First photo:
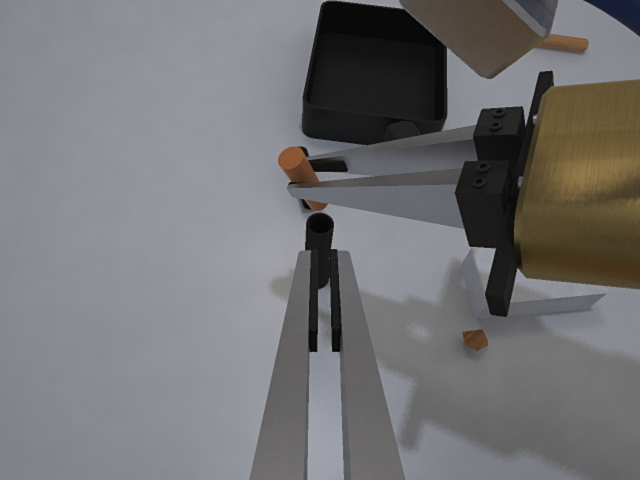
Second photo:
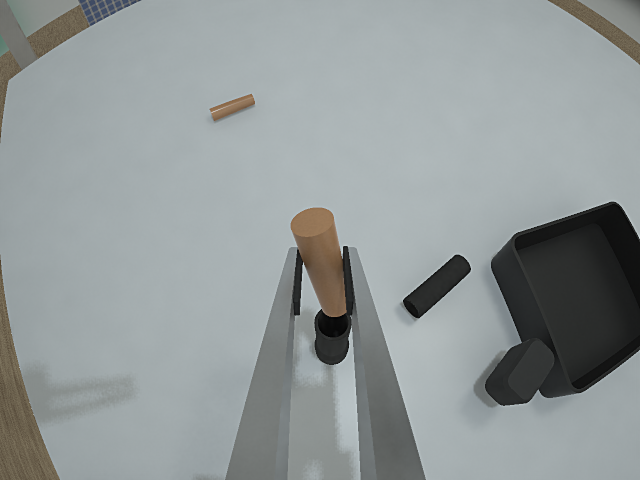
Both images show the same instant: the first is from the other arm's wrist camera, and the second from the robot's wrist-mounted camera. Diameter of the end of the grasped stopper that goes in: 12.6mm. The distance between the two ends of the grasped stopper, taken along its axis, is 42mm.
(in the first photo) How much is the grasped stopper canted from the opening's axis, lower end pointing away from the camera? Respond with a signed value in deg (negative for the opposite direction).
+4

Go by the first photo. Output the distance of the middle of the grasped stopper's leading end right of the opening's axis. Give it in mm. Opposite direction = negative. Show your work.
Lower end at (319, 202), opening at (320, 223)
Gap along the axis ≈ 19.8 mm
Pushed straight in, it lands at (317, 221)
Its miss has a component of 2.8 px left
Scale that way ≈ 1.71 px/mm
Offset = 2.8 / 1.71 = 1.6 mm
Final answer: -1.6

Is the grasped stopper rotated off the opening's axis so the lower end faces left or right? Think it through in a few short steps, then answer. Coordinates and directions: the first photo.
Lower end at (319, 202)
30 mm back along its center line: (299, 172)
If it were straight, that would be at (321, 167)
The difference has a component of 21.8 px left
At about 2.0 px/mm, that's 21.8 / 2.0 = 10.9 mm
Its tail end leans asin(10.9 / 30) = 21° that way, so its lower end points right
Final answer: Right
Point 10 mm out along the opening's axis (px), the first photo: (321, 214)
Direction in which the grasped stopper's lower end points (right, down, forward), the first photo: [0.32, 0.44, 0.84]
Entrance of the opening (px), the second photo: (333, 322)
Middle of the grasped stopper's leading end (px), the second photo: (335, 305)
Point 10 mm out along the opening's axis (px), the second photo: (333, 316)
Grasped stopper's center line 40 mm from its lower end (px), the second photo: (313, 227)
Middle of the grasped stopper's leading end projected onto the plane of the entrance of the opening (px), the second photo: (334, 318)
